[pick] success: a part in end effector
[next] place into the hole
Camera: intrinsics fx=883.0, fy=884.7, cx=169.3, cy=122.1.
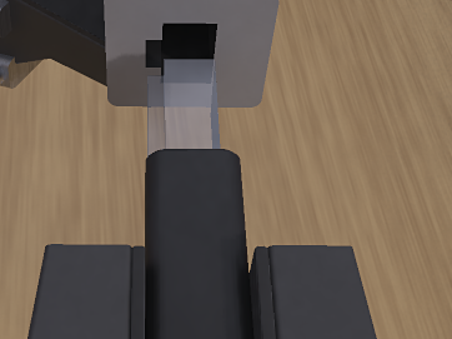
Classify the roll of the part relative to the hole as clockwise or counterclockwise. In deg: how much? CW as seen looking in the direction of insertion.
1° counterclockwise
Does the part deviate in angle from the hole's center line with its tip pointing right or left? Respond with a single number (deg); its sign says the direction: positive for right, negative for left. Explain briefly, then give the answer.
Tip at (188, 86)
30 mm back along its center line: (195, 287)
If it were straight, that would be at (194, 287)
The difference has a component of 0.4 px right
At about 8.71 px/mm, that's 0.4 / 8.71 = 0.0 mm
Its rear end leans asin(0.0 / 30) = 0° that way
So: 0
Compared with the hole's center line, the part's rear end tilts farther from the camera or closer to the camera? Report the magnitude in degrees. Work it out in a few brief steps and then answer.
If it were straight, the part would be seen about 50° from end-on
It's seen about 50° from end-on
Its rear end leans 50 - 50 = 0°
So: 0°
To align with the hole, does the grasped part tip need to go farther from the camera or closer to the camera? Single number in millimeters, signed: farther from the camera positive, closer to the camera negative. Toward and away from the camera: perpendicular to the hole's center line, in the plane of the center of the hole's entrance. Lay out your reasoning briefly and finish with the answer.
Tip at (188, 86), hole at (188, 54)
Gap along the axis ≈ 4.4 mm
Pushed straight in, it lands at (187, 62)
Its miss has a component of 7.7 px farther from the camera
Scale that way ≈ 4.84 px/mm
Offset = 7.7 / 4.84 = 1.6 mm
So: -1.6
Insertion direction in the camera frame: [-0.01, -0.79, 0.61]
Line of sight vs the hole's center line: 48°
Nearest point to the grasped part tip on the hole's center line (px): (188, 78)
